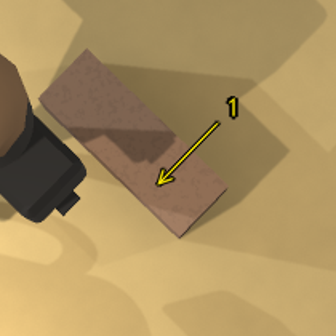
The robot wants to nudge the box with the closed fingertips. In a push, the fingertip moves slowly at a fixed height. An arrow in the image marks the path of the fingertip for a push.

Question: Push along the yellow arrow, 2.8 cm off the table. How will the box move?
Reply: It slides, and turns clockwise by about 25° (seen from above).
